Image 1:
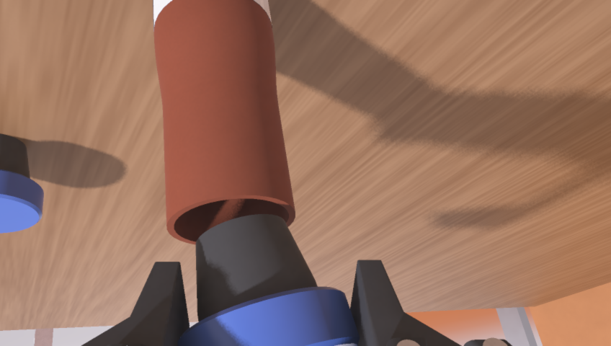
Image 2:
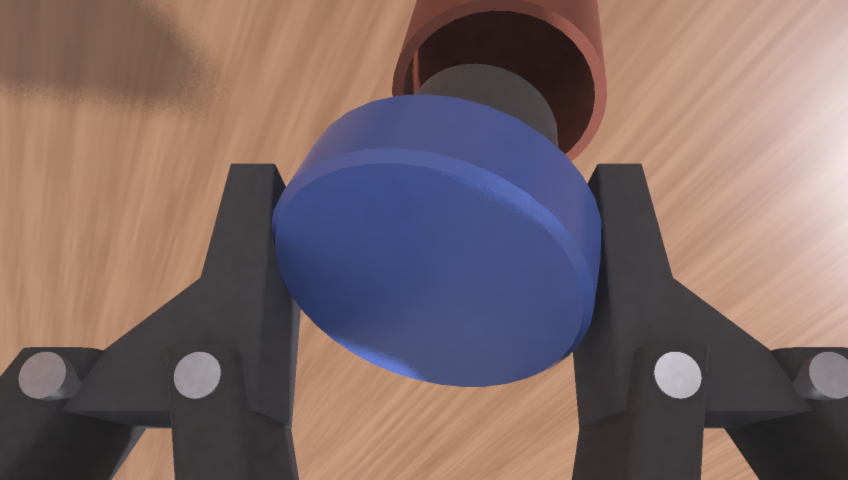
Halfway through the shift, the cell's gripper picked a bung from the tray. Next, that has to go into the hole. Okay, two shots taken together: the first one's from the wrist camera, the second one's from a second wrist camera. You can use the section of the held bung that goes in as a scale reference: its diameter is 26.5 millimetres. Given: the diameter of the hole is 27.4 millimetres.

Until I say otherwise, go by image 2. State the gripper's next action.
Swing the bung's rear end 8° right, pivoting on its leading end. Move the bung 2 mm right and 2 mm to the near side. Then slide it straight in.
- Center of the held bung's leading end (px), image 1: (241, 235)
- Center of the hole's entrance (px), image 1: (232, 223)
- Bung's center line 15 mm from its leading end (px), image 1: (257, 297)
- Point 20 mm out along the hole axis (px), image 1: (240, 306)
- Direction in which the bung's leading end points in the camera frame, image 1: [-0.29, -0.86, 0.43]
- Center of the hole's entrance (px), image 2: (497, 101)
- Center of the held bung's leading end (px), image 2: (481, 131)
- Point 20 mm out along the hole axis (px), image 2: (488, 190)
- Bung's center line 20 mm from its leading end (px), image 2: (447, 224)
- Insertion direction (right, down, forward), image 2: [0.12, -0.70, 0.71]
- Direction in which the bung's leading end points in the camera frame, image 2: [0.26, -0.68, 0.68]
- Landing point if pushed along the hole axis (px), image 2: (483, 115)
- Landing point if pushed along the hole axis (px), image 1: (239, 218)
